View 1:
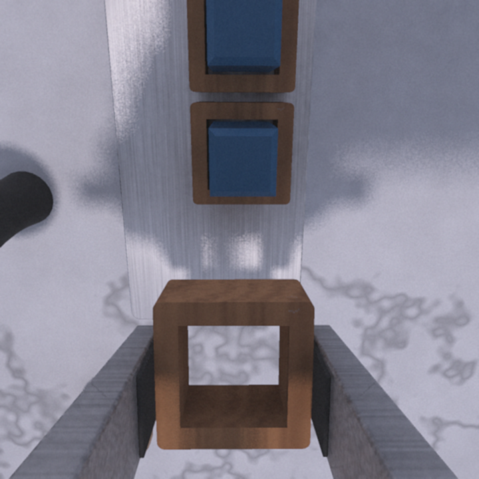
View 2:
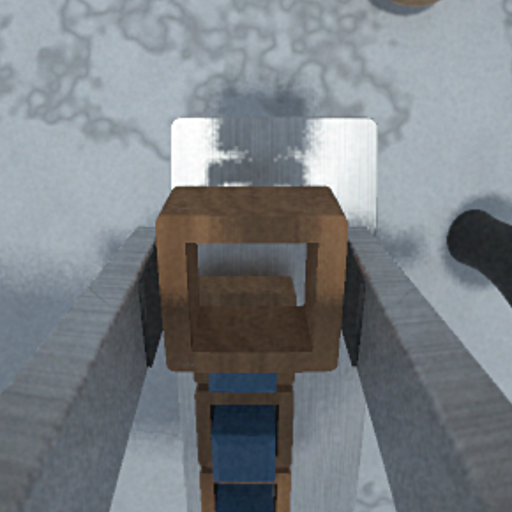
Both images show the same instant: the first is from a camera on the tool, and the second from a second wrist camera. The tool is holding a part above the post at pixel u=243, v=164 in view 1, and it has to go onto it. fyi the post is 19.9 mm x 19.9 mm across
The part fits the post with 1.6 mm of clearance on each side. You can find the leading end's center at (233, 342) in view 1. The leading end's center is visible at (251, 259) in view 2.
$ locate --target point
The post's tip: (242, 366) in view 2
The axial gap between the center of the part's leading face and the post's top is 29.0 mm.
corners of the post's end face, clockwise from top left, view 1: (215, 136), (271, 136), (270, 191), (216, 191)
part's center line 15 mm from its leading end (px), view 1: (233, 370)
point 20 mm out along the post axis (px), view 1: (245, 177)
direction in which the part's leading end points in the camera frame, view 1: [-0.01, -0.16, 0.99]
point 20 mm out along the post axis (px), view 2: (241, 401)
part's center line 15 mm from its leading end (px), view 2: (251, 292)
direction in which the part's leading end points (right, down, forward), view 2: [-0.01, -0.16, 0.99]
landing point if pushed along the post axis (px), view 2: (252, 231)
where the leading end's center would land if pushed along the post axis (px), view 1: (233, 292)
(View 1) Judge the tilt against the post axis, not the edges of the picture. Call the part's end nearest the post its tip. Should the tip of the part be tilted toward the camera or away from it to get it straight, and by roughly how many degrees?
Toward the camera, 9°
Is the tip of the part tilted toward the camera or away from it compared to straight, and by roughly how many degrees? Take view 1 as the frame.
Away from the camera, 9°
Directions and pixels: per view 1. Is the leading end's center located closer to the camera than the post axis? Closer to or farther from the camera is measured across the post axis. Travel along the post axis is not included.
no
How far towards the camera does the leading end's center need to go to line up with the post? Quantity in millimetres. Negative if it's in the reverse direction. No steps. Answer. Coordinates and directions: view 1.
40.6
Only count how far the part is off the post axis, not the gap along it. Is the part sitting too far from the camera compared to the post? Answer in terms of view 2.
No
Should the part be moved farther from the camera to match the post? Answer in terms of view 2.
Yes
